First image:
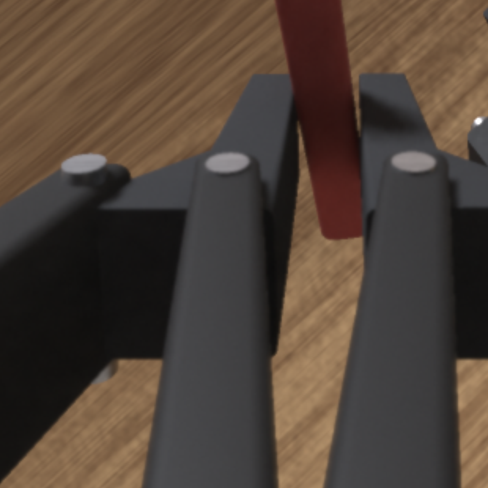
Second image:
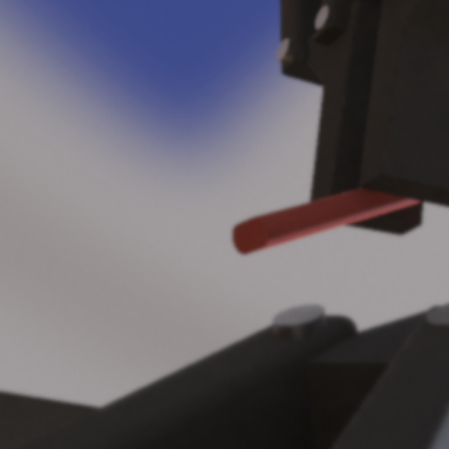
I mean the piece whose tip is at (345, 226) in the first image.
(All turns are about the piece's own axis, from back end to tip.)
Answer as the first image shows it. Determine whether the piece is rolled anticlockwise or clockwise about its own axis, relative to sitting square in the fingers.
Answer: Anticlockwise
